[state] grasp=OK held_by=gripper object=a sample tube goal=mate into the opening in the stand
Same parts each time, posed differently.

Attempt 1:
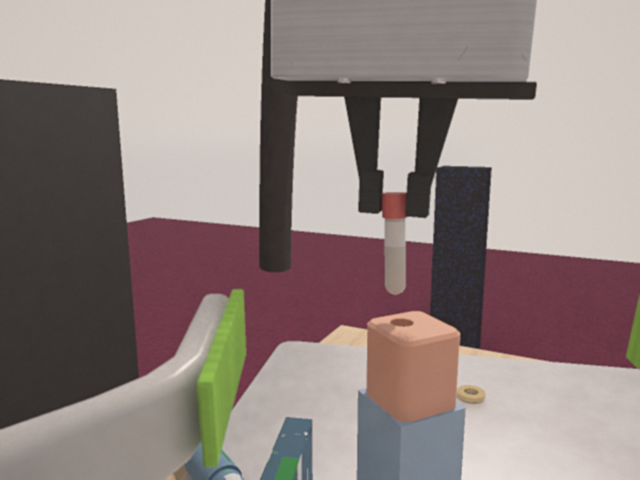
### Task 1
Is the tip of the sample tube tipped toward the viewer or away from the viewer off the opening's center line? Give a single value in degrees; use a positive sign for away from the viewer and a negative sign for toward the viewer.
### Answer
-1.9
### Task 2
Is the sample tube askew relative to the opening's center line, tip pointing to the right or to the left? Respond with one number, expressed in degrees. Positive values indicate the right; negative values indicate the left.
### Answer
2.0
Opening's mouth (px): (401, 322)

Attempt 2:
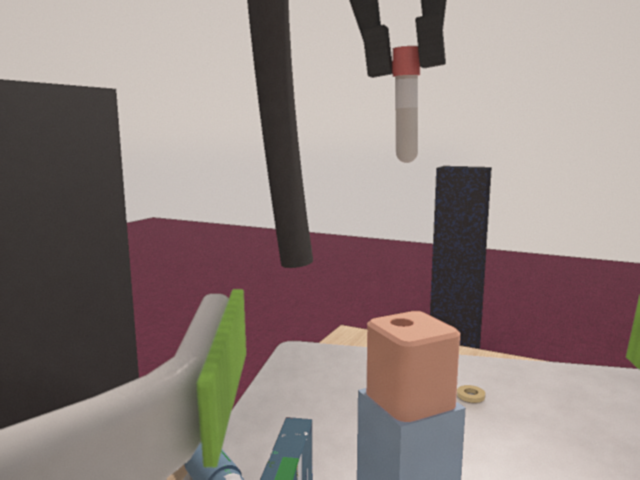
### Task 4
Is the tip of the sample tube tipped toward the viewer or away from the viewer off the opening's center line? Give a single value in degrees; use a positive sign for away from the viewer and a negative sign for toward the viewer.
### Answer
1.0
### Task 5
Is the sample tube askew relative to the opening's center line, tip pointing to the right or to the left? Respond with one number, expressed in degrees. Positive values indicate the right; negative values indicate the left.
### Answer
2.2
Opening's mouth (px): (401, 322)

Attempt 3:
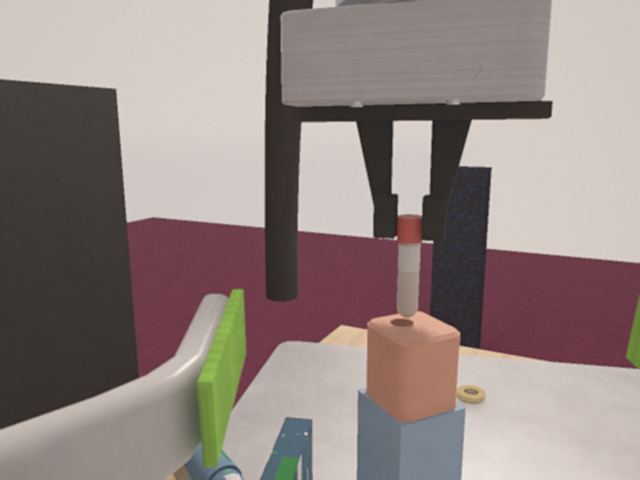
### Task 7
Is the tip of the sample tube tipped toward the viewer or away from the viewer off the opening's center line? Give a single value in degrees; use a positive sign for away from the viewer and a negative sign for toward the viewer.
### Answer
1.1
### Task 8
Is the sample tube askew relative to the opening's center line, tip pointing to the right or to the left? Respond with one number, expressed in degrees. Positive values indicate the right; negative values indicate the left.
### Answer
0.0
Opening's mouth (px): (401, 322)

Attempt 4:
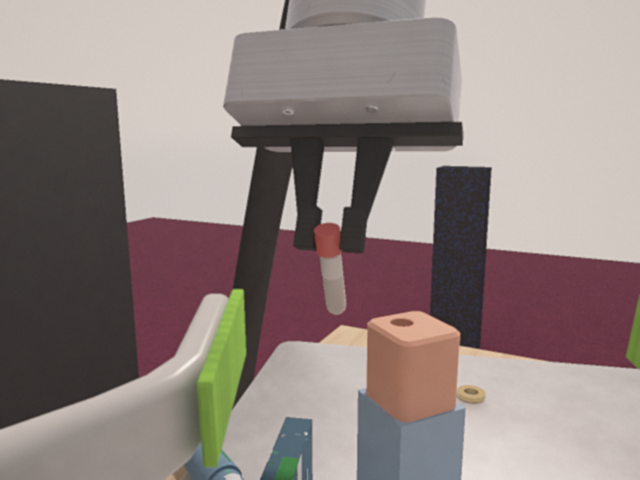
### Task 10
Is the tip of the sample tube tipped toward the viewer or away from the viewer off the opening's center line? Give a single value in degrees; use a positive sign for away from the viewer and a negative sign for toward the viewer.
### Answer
21.6
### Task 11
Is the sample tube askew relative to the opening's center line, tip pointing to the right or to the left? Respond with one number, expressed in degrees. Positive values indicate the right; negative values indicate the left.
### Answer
4.2
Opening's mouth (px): (401, 322)
